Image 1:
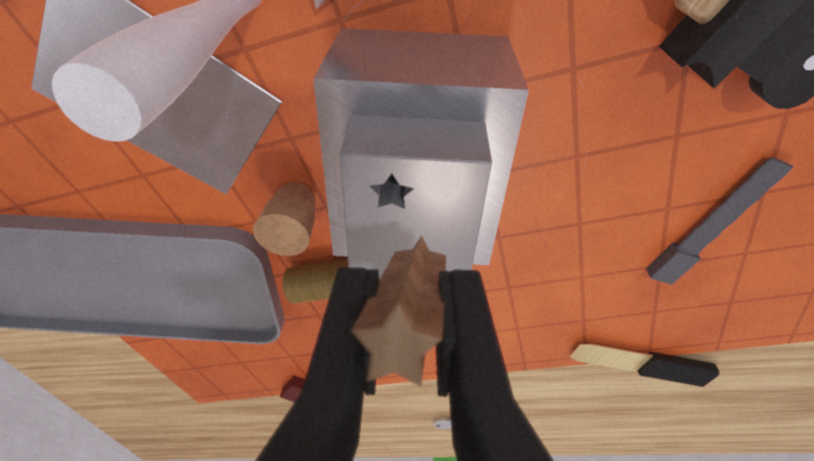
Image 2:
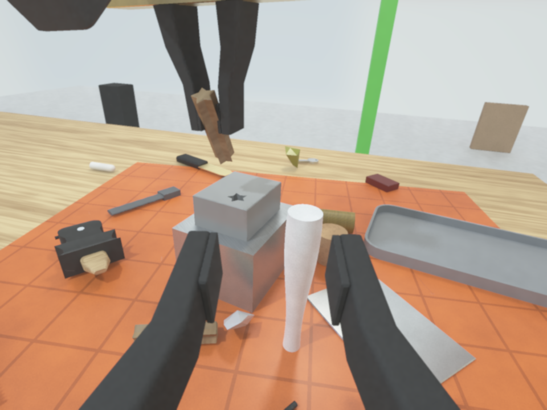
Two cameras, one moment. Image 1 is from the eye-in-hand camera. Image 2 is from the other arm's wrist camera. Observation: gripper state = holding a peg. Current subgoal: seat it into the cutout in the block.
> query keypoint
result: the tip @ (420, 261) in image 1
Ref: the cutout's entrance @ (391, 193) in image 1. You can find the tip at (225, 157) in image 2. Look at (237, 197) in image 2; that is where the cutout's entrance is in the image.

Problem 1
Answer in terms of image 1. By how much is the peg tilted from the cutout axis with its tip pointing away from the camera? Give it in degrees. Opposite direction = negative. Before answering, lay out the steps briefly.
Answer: If it were straight, the peg would be seen about 45° from end-on
It's seen about 15° from end-on
Its back end leans 45 - 15 = 30° toward the camera, so its tip points away from the camera
Answer: +30
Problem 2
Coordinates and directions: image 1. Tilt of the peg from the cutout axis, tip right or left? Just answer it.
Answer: Right
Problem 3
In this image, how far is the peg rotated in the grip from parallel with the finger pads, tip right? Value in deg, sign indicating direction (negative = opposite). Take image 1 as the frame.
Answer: +6
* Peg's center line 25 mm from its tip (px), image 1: (411, 290)
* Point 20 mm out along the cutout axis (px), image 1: (385, 234)
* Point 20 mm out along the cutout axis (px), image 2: (237, 172)
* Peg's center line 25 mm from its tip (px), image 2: (216, 131)
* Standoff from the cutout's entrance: 28.6 mm
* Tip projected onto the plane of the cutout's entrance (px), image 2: (226, 193)
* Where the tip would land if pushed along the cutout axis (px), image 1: (423, 198)
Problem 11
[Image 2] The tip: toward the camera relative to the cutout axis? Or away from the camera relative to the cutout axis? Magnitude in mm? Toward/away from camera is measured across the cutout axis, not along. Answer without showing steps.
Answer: Away, 6.6 mm
